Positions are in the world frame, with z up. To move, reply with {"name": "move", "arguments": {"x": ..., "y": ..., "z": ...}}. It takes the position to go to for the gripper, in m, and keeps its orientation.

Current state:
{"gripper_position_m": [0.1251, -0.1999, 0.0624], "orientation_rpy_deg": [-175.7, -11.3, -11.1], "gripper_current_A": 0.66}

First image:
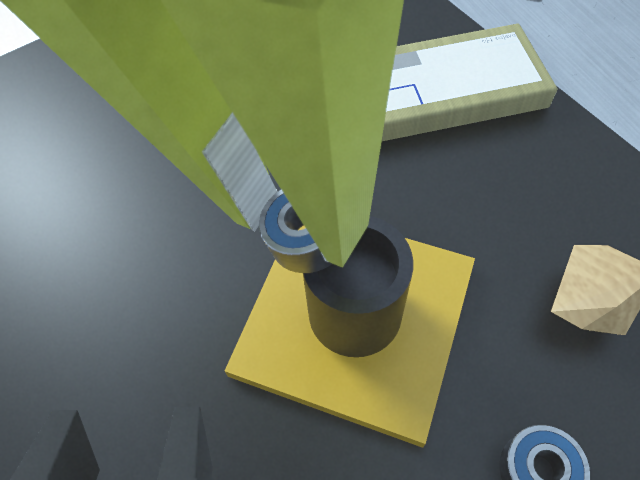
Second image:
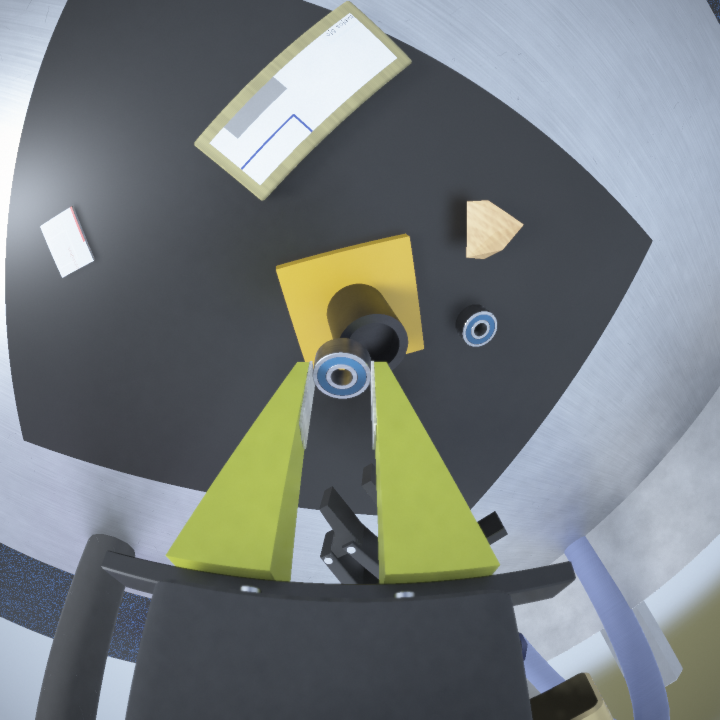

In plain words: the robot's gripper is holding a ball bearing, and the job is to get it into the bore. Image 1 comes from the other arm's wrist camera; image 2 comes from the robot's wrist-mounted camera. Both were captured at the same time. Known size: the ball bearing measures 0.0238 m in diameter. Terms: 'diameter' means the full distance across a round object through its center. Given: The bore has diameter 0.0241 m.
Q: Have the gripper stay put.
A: {"name": "move", "arguments": {"x": 0.1251, "y": -0.1999, "z": 0.0624}}
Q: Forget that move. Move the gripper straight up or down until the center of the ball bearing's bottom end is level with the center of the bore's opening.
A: {"name": "move", "arguments": {"x": 0.1251, "y": -0.1999, "z": 0.0572}}
